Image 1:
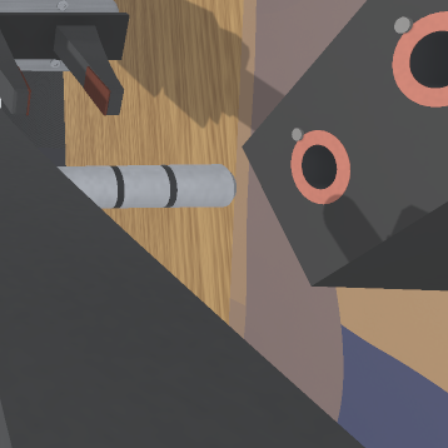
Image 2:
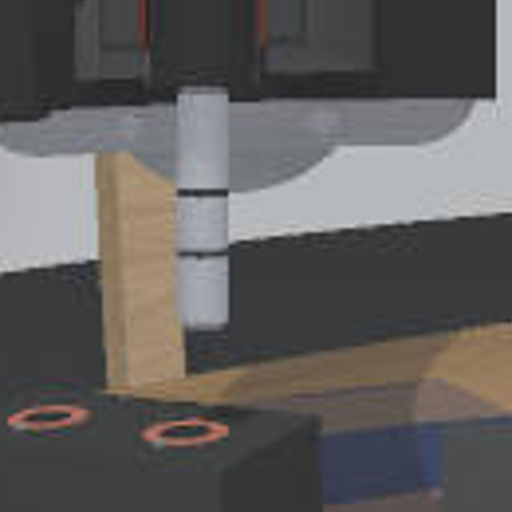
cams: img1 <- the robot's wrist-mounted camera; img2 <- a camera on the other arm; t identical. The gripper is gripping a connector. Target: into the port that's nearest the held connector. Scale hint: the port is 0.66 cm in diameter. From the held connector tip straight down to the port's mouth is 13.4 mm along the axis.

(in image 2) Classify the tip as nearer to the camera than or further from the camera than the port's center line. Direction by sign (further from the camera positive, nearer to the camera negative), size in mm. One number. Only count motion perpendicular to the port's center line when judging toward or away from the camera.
1.1
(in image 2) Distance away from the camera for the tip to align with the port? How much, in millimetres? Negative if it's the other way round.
-1.1
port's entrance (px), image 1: (318, 166)
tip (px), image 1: (227, 185)
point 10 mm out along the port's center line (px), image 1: (250, 165)
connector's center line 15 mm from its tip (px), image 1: (126, 186)
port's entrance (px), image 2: (185, 432)
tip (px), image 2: (203, 326)
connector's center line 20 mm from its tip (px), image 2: (202, 167)
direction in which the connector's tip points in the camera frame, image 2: [-0.02, 0.94, 0.34]
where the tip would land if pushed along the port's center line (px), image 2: (208, 428)
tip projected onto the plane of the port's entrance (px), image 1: (318, 187)
